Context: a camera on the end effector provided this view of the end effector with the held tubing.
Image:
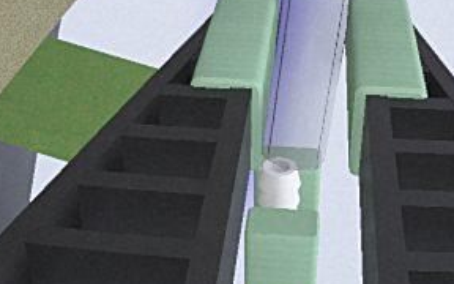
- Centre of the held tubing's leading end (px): x=293, y=153
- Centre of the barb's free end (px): x=279, y=166
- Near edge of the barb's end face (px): x=279, y=176
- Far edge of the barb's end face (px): x=280, y=157
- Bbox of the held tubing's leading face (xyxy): [261, 137, 324, 171]
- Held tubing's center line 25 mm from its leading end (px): x=314, y=15
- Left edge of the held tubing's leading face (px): x=261, y=150
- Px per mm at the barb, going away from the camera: 3.0
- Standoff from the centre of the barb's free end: 11 mm
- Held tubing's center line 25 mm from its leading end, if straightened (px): x=299, y=16
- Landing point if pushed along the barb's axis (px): x=290, y=205
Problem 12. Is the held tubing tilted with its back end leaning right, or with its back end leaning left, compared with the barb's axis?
Right
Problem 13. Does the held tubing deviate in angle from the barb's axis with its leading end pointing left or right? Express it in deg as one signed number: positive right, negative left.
-5
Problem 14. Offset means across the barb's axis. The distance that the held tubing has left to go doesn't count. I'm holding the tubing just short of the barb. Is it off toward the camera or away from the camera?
It's off toward the camera.
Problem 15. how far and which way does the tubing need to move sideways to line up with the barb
2 mm left
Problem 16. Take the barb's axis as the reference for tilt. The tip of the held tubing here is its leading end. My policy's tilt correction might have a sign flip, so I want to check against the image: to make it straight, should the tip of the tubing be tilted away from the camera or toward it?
The tip should be tilted away from the camera.
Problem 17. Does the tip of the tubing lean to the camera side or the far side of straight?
It leans to the camera side, by 3°.
